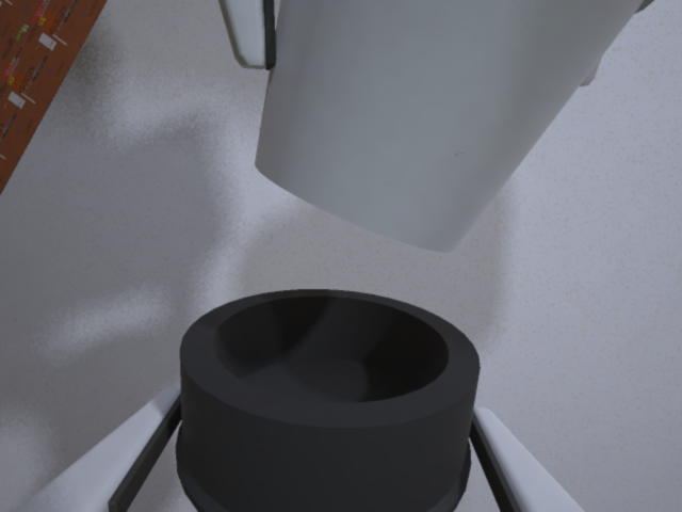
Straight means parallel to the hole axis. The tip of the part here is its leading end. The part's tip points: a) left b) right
a

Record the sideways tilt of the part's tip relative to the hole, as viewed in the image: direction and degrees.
Left, 19°

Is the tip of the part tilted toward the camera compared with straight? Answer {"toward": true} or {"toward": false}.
{"toward": false}

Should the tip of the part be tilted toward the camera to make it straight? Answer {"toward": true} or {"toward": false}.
{"toward": true}

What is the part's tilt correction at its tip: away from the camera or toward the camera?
The tip needs 3° toward the camera.

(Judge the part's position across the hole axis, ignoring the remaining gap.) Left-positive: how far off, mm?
-3.2 mm

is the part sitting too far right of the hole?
yes

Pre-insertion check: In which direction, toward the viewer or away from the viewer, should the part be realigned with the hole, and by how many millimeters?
Away from the viewer, 5.7 mm
